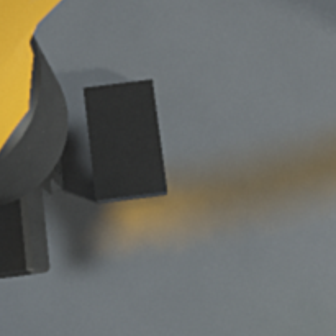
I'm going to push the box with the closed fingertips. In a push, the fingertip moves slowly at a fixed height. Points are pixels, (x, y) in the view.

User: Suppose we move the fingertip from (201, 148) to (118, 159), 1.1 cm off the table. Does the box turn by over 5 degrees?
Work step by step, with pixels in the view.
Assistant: In the view, it goes mostly left.
The center of mass is at (125, 142).
The push's line passes below the center of mass.
Pushing left, below the center of mass, turns it clockwise.
Answer: Yes.
